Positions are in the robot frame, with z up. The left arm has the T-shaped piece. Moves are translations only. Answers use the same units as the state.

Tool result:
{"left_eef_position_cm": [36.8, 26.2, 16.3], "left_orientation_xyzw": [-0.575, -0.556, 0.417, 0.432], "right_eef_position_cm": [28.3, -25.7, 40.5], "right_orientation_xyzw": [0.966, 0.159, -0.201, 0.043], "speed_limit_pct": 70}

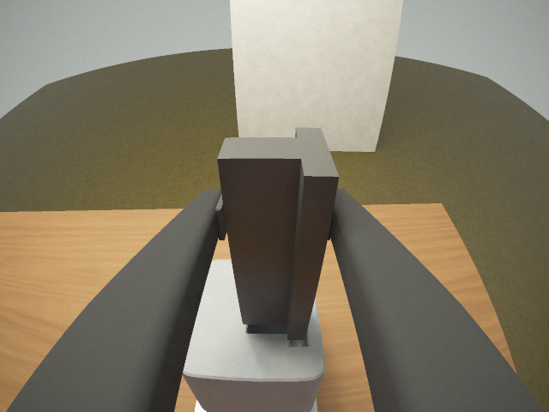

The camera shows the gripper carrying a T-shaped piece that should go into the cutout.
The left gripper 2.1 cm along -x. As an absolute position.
[34.7, 26.2, 16.3]

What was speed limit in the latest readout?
70%
